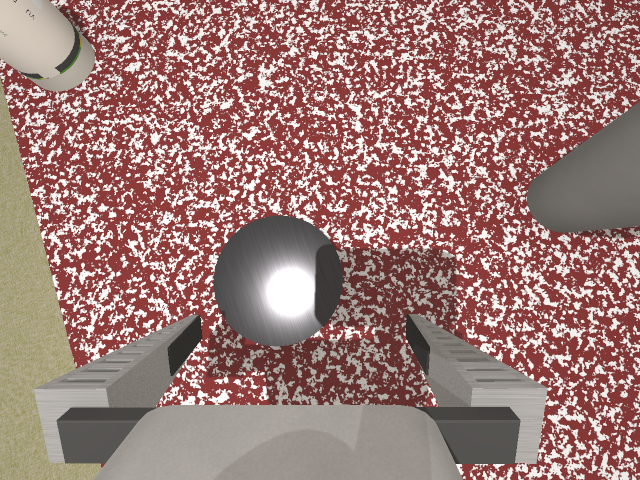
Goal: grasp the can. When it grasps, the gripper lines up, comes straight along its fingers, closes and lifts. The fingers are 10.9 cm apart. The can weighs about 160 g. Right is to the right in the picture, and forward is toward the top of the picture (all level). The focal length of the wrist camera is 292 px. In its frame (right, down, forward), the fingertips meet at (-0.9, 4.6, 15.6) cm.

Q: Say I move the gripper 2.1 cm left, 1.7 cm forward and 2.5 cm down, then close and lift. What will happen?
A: The fingers miss it, and close on air.
